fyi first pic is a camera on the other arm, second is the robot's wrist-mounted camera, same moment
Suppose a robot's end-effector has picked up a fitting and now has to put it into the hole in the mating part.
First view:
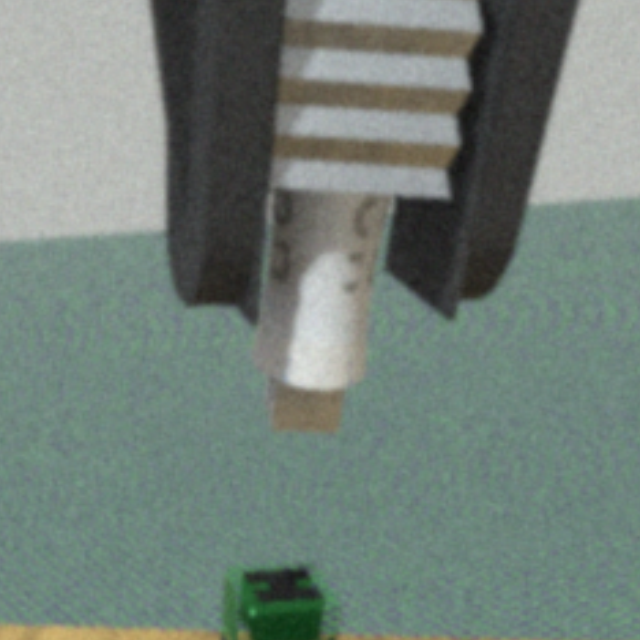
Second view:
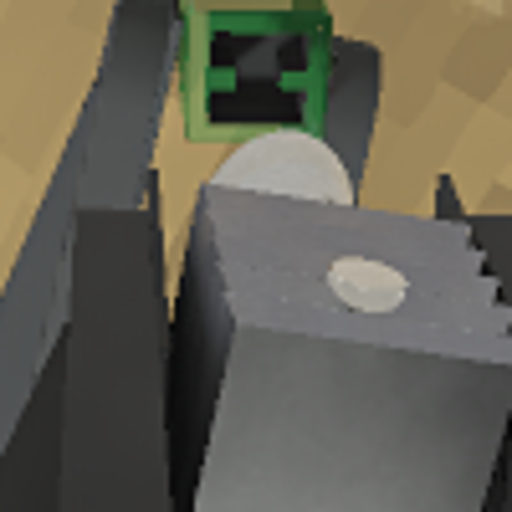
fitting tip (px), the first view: [299, 420]
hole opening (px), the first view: [282, 584]
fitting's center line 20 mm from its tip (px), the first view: [328, 209]
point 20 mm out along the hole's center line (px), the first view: [300, 415]
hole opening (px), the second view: [258, 79]
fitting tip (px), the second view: [261, 210]
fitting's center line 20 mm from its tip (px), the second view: [295, 329]
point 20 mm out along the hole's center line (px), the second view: [278, 169]
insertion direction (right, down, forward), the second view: [0.01, -0.42, 0.91]
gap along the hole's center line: 20.5 mm
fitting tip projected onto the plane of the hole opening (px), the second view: [243, 114]
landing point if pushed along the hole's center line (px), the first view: [280, 597]

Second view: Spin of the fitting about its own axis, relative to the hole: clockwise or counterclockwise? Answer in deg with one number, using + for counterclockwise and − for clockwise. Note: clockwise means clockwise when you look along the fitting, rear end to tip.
-9.2

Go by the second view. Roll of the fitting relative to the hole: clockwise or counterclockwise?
clockwise

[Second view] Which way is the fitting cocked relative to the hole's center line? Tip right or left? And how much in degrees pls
1.7° left

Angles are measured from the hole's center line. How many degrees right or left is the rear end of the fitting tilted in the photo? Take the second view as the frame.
1.7° right.

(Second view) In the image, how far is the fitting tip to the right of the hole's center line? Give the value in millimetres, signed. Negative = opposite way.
-1.7

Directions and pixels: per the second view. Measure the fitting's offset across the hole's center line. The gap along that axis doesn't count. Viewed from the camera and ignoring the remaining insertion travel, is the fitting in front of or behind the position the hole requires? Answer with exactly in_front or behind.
behind

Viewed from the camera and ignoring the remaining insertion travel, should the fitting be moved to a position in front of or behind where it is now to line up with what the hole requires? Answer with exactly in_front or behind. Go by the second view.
in_front

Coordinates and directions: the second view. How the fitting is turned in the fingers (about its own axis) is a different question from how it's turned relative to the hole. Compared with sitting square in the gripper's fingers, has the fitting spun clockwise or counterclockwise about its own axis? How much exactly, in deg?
9.2° clockwise
